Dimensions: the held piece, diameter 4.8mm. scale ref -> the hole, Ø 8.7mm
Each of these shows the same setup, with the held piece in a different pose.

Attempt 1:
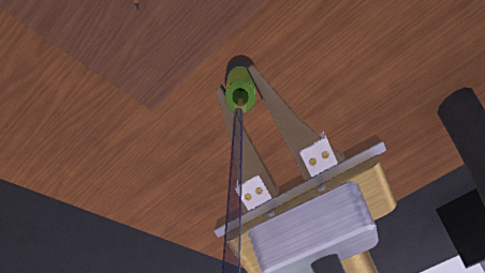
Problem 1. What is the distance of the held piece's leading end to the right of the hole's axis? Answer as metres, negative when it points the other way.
-0.0005
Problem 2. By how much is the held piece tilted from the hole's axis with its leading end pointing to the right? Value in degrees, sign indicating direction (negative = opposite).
0
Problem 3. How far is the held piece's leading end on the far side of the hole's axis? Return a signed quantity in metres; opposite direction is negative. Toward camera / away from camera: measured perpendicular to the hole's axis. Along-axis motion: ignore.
0.0052
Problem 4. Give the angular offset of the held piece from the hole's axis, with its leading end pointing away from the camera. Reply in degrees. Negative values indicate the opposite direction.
0
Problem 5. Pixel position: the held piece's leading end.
(238, 112)

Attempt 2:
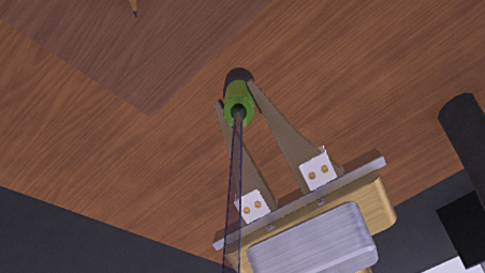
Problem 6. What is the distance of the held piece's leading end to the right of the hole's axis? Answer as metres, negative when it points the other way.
0.0000
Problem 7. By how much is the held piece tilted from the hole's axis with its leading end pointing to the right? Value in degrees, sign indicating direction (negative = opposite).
0
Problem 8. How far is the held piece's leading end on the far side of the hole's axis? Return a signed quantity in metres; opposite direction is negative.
0.0000
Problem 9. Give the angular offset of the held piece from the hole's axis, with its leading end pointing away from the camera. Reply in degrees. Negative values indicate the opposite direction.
0
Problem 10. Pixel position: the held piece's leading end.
(238, 112)

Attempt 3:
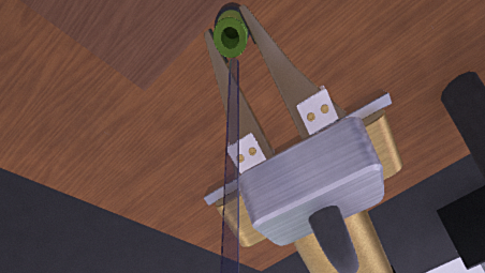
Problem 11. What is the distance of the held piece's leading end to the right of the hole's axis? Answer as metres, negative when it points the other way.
0.0016
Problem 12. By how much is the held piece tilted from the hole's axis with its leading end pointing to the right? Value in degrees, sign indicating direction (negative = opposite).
0
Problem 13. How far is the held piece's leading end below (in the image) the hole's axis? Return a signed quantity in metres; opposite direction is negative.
0.0090
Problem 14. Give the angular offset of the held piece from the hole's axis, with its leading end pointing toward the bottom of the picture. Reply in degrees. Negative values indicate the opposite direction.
-9
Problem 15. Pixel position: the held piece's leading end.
(234, 63)

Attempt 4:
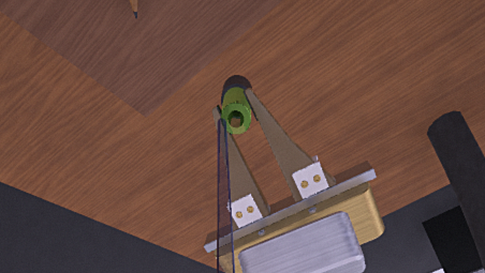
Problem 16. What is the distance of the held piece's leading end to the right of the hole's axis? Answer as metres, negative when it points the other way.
-0.0069
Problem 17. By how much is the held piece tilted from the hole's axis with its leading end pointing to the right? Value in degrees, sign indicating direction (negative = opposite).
-3
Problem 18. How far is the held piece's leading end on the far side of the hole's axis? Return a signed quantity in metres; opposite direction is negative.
0.0022
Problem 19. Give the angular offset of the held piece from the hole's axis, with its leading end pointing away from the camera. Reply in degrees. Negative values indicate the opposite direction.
2
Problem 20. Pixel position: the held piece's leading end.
(222, 123)

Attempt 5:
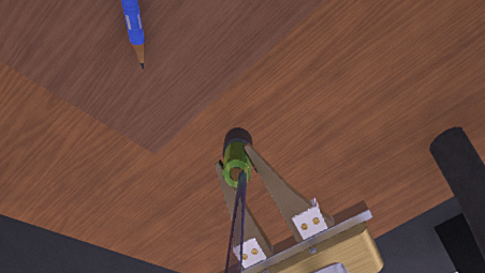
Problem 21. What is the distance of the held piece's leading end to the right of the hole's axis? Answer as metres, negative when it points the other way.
0.0035
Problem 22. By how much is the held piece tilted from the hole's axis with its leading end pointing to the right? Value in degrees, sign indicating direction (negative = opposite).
1
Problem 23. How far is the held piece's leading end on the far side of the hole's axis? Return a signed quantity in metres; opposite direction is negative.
0.0003
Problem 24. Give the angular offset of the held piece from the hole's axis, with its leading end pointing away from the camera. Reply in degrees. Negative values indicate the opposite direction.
11
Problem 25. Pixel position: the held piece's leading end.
(242, 175)

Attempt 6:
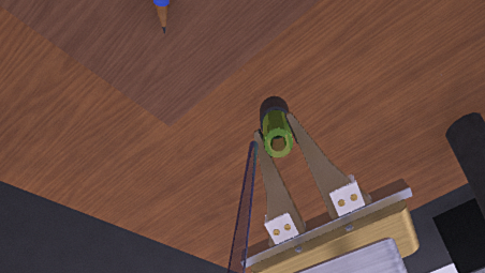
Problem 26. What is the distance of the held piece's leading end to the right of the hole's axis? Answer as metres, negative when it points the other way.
-0.0133
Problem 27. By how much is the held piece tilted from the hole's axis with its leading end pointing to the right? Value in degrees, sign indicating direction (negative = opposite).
2
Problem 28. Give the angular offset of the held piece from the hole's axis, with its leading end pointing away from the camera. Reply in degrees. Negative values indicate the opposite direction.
7
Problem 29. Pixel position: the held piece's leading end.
(253, 145)

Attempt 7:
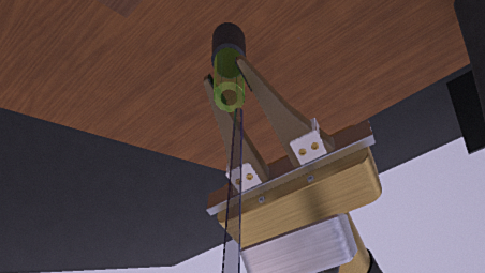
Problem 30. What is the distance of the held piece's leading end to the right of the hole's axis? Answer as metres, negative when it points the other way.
0.0047
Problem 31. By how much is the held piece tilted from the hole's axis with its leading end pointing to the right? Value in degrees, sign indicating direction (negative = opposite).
2
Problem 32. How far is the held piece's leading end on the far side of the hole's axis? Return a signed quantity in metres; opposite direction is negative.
0.0050
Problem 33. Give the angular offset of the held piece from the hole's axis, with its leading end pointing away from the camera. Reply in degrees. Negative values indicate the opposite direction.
18
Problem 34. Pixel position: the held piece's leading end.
(238, 112)

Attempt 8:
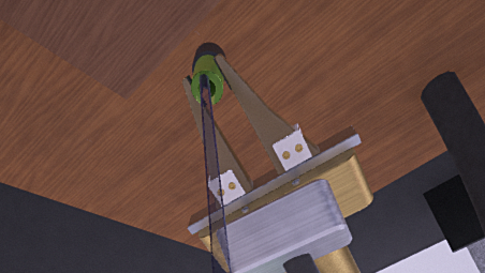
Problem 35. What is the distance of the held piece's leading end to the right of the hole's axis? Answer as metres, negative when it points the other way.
-0.0020
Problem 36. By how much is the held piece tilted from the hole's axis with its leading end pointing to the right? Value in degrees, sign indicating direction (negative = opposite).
-5
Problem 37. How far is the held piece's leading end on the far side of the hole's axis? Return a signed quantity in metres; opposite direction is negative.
-0.0045
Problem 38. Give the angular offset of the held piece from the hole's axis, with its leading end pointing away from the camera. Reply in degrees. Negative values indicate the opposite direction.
-3
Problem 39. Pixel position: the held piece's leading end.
(204, 79)
